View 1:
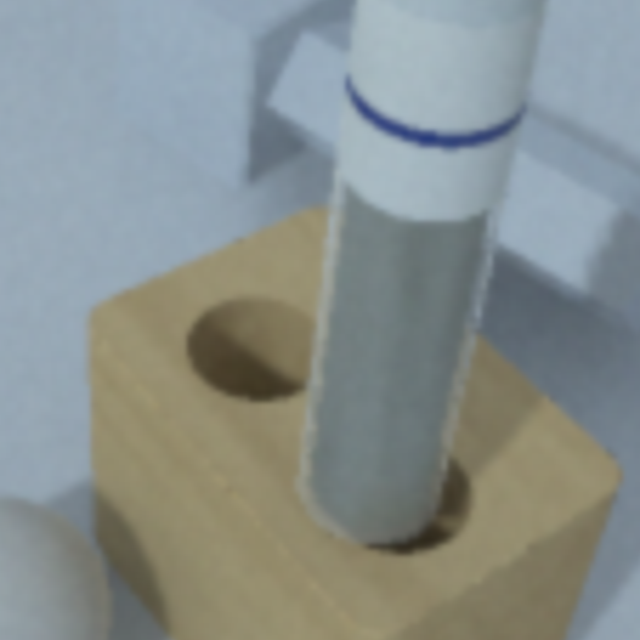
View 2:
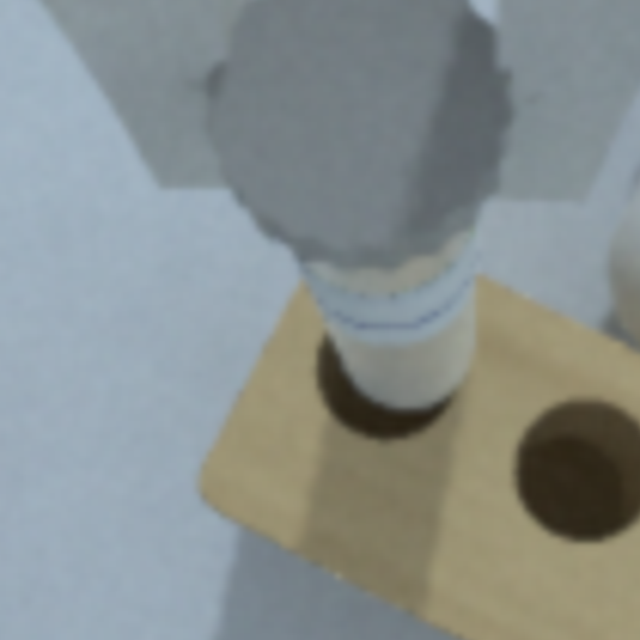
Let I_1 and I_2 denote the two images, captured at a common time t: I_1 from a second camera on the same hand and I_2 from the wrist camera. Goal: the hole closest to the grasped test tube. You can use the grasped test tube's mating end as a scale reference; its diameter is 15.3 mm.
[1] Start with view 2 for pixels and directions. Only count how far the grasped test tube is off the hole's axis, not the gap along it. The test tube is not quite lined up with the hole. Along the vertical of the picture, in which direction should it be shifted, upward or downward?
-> Downward

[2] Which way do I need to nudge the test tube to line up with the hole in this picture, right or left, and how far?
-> Left, 2.5 mm

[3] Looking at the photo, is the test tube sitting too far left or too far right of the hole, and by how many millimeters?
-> Too far right, 2.5 mm

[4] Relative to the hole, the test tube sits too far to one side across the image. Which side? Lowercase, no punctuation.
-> right
